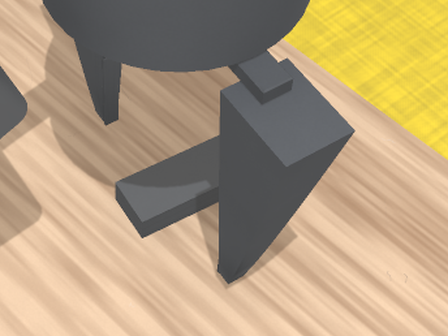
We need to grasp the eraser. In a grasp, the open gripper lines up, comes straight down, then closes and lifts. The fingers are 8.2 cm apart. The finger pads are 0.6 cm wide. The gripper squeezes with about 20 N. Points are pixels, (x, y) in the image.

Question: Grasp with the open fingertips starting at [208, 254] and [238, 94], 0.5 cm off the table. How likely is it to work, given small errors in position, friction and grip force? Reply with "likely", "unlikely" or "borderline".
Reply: borderline
